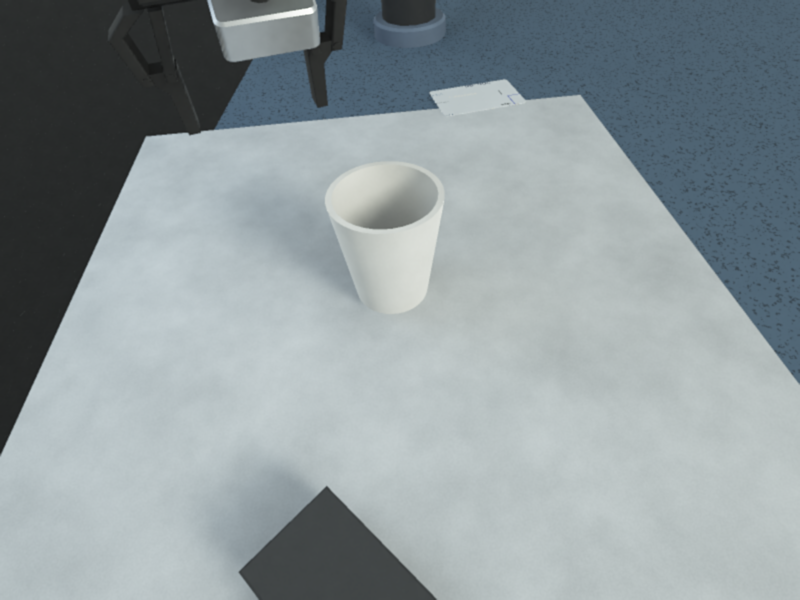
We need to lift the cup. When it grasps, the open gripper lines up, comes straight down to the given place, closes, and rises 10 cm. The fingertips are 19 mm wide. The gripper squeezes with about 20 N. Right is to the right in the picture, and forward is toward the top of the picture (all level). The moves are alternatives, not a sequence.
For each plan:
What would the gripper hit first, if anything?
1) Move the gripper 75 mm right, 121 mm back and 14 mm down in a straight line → The cup
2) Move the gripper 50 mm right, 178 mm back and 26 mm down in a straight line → The cup
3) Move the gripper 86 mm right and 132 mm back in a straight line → The cup
